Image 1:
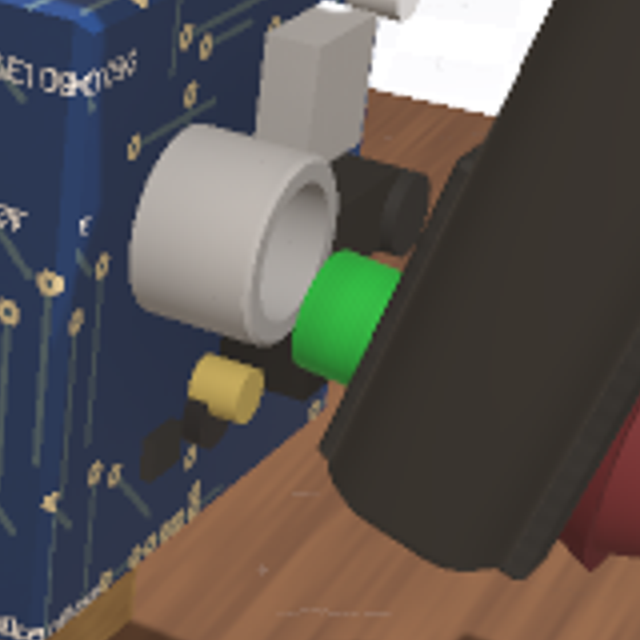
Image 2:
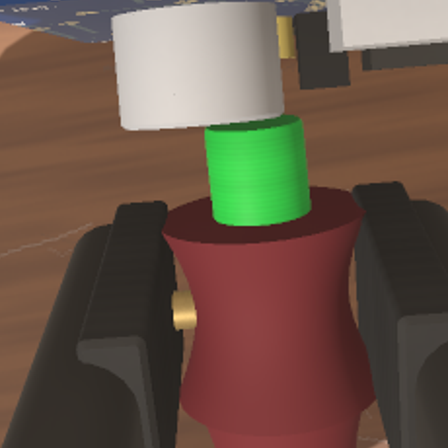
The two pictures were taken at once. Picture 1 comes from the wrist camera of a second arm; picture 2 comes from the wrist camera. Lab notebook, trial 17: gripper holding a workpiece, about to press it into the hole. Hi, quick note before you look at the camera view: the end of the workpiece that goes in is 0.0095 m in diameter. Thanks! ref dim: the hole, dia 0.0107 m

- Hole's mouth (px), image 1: (294, 252)
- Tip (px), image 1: (320, 306)
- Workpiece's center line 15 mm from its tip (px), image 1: (500, 381)
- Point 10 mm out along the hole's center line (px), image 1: (419, 289)
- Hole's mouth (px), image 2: (203, 122)
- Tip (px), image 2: (252, 122)
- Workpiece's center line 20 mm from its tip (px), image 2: (273, 321)
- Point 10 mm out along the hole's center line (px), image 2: (213, 233)
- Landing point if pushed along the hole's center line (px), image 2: (252, 115)
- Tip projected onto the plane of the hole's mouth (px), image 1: (312, 304)
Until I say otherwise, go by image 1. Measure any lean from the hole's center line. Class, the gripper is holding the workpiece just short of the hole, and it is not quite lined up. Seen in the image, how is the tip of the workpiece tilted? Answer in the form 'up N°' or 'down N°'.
up 5.3°
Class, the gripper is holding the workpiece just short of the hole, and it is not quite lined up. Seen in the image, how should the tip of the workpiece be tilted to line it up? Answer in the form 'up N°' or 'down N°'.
down 5.3°
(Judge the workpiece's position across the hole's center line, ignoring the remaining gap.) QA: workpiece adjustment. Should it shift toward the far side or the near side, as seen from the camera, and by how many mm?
Near side, 6.5 mm
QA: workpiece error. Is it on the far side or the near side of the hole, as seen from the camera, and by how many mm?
Far side, 6.5 mm
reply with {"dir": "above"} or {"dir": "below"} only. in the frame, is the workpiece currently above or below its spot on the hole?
{"dir": "below"}
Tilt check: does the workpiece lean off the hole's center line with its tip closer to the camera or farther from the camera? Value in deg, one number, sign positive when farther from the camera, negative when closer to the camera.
-3.7
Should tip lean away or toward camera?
away
